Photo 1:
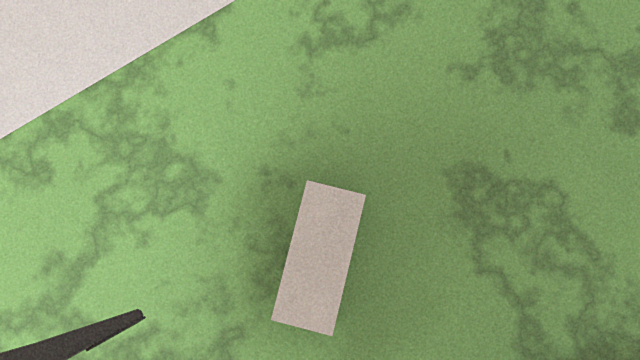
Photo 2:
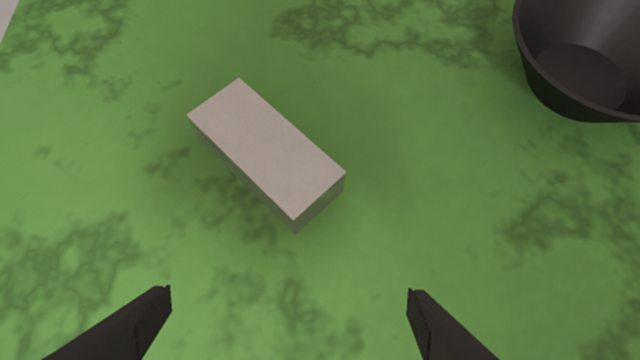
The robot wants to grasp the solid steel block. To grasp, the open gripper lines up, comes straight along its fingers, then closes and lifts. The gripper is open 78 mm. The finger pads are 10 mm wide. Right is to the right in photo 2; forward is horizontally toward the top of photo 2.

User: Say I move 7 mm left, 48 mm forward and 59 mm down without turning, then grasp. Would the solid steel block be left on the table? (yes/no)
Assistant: yes
